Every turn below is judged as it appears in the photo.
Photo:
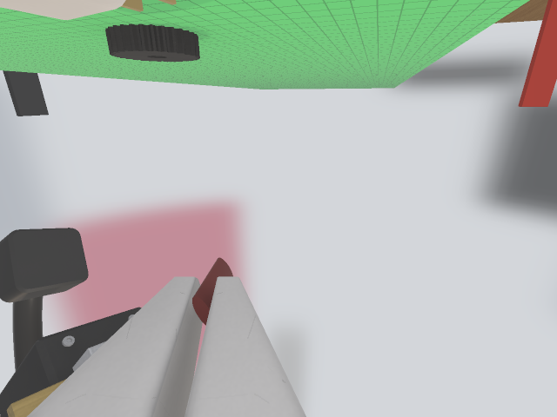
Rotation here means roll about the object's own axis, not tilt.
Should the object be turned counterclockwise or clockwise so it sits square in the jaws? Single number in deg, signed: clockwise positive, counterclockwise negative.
+28
